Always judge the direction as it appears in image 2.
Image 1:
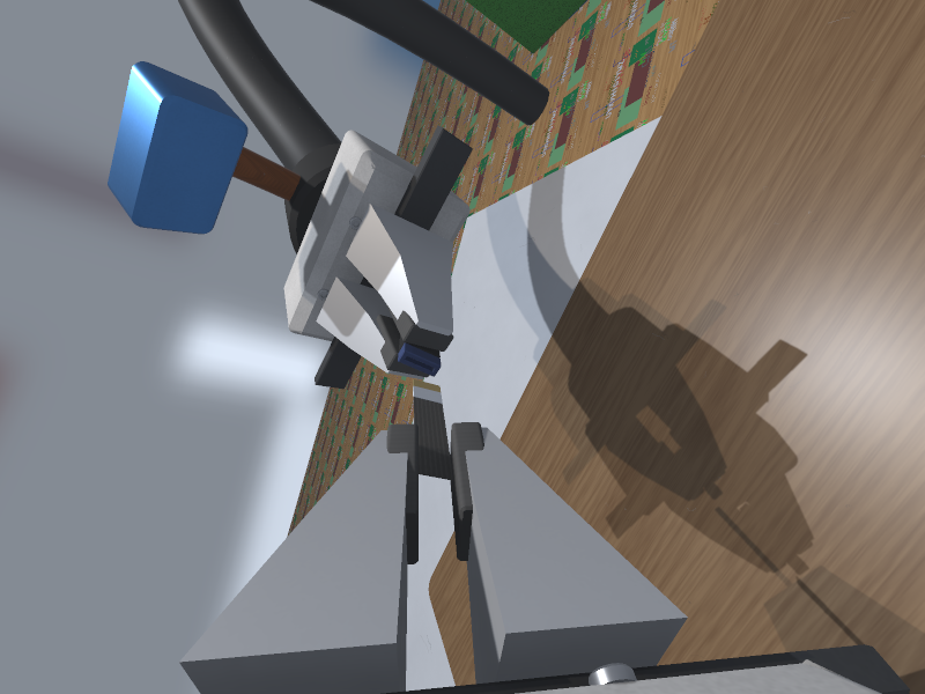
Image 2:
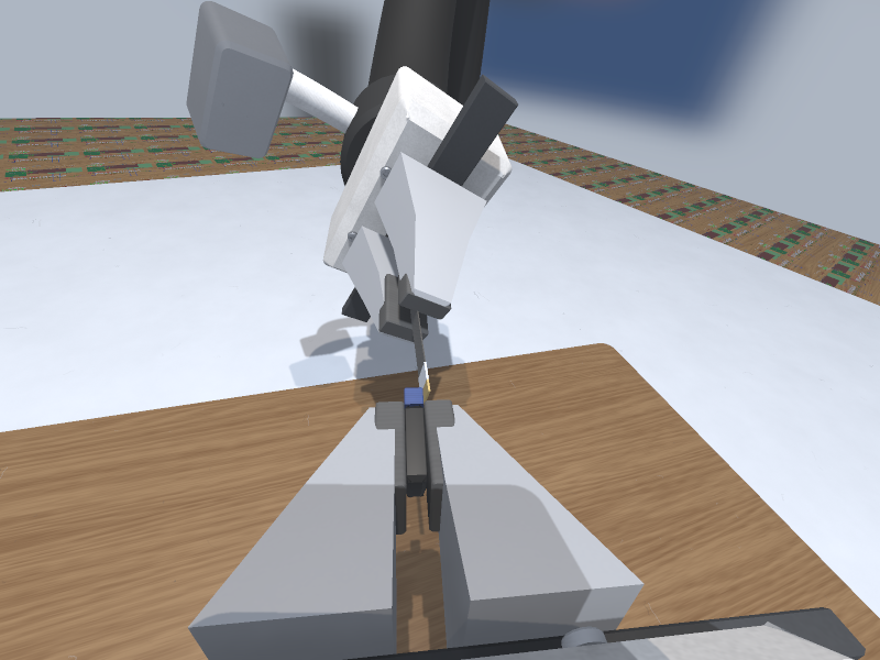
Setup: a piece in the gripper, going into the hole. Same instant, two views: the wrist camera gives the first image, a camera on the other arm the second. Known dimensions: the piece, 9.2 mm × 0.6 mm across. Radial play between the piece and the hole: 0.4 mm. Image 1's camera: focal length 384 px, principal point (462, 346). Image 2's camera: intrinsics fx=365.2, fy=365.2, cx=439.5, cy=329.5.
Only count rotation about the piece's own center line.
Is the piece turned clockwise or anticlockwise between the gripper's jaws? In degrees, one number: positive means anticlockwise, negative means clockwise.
19
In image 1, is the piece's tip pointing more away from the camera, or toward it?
away
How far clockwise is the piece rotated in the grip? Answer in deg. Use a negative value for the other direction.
-19
